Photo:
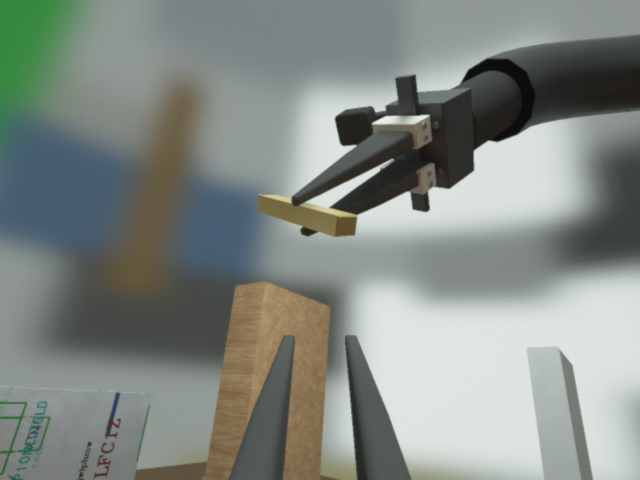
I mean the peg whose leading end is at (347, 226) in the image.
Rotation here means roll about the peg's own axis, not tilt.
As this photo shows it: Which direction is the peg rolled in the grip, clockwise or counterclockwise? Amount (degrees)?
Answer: Clockwise, 26°
